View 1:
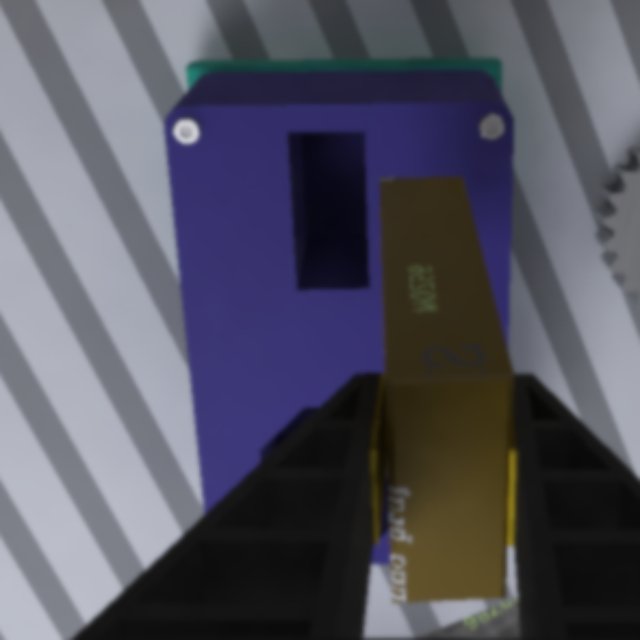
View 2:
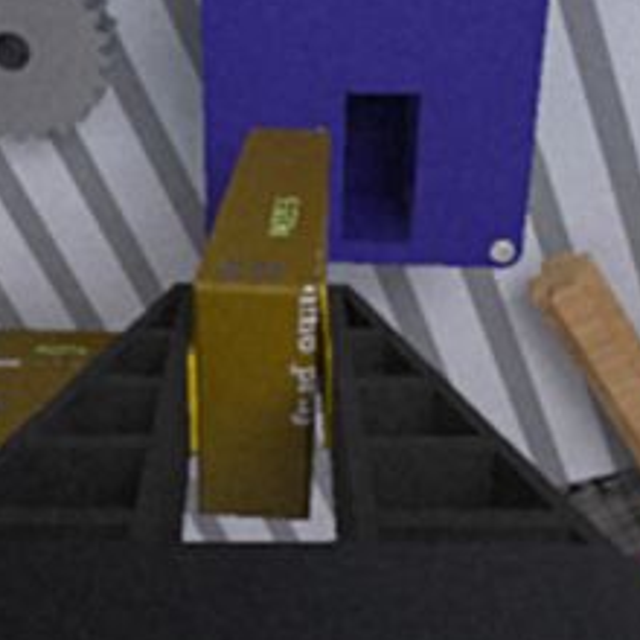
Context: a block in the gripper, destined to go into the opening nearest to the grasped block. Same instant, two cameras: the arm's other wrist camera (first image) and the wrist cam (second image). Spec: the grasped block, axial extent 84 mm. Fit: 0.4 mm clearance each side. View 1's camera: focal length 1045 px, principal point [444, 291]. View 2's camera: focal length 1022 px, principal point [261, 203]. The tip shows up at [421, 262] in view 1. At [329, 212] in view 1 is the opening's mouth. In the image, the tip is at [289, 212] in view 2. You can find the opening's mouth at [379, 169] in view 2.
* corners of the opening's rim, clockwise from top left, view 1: [287, 132], [365, 131], [369, 288], [296, 290]
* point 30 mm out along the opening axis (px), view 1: [323, 256]
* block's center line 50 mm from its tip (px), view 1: [435, 378]
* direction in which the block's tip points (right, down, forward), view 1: [-0.07, -0.42, 0.90]
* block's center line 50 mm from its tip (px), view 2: [271, 309]
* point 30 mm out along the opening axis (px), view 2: [383, 216]
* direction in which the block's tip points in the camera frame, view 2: [0.09, -0.33, 0.94]
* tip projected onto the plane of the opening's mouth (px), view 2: [295, 163]
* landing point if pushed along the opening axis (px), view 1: [417, 215]
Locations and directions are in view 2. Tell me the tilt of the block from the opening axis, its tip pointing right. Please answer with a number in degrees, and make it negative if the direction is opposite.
1
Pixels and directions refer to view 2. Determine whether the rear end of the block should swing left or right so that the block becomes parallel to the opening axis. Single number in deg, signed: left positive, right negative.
-1
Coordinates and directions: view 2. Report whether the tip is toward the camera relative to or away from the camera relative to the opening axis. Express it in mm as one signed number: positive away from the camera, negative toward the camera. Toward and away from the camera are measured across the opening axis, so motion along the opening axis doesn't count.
-1
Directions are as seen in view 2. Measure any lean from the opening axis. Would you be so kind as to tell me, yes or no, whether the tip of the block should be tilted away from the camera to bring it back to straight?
No
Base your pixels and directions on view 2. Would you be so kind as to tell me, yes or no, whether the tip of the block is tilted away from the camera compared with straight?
Yes
